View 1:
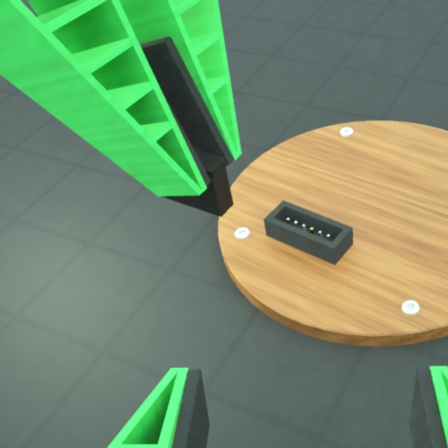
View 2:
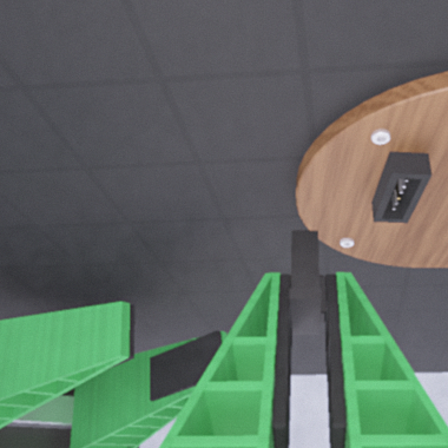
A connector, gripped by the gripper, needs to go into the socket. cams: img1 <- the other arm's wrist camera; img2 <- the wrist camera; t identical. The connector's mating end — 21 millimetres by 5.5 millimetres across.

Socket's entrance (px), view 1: (307, 223)
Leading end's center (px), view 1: (195, 200)
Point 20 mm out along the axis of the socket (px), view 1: (302, 171)
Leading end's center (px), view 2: (305, 252)
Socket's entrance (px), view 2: (400, 200)
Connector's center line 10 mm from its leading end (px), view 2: (305, 295)
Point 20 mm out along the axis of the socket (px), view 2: (408, 267)
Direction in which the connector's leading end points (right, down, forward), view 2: [0.00, -0.83, 0.56]
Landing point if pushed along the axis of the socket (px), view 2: (305, 165)
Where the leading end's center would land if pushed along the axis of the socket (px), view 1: (212, 262)
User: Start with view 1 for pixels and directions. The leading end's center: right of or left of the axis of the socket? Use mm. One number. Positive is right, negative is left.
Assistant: -30
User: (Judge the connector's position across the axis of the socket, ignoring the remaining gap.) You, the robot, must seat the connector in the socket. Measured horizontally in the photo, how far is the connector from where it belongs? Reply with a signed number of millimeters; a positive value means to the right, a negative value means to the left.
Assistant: -30 mm
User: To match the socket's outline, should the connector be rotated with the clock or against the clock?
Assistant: with
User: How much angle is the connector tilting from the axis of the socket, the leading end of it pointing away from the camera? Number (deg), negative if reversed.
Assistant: -1
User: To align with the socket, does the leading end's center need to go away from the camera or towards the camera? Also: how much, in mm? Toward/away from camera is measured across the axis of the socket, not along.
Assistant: 9 mm away
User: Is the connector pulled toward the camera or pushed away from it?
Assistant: pulled
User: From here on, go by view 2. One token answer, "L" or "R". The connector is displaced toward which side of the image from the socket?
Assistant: L
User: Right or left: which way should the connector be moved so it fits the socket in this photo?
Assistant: right
